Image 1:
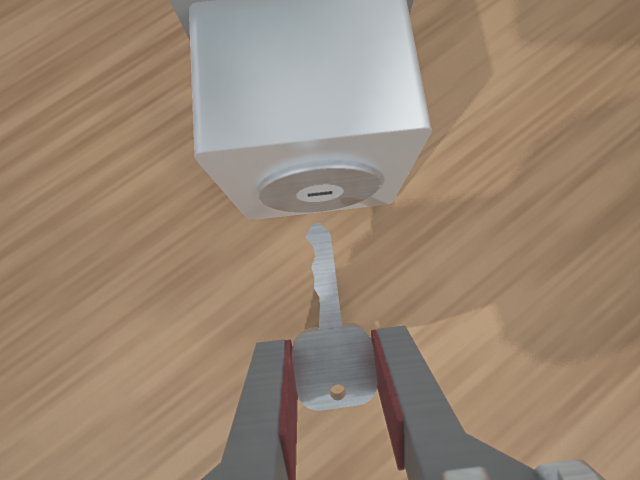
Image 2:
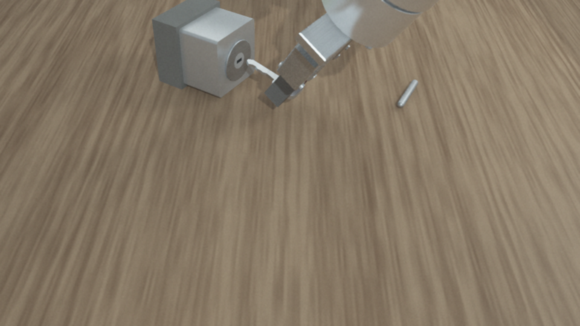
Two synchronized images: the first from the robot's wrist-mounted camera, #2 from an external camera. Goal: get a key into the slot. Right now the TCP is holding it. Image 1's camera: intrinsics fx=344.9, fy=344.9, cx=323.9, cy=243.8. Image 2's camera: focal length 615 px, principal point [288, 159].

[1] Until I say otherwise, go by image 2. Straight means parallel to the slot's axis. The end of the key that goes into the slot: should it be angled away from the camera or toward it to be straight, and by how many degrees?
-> Away from the camera, 10°

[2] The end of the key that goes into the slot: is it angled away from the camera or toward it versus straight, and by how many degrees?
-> Toward the camera, 10°

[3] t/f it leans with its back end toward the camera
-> false

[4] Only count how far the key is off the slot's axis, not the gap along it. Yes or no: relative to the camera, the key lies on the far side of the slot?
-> No

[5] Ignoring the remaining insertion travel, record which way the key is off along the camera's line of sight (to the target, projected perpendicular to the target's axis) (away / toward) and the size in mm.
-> Toward, 3 mm

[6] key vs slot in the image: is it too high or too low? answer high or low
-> high

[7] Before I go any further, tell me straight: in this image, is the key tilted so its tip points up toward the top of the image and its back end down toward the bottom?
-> Yes

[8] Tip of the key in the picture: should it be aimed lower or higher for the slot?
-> lower
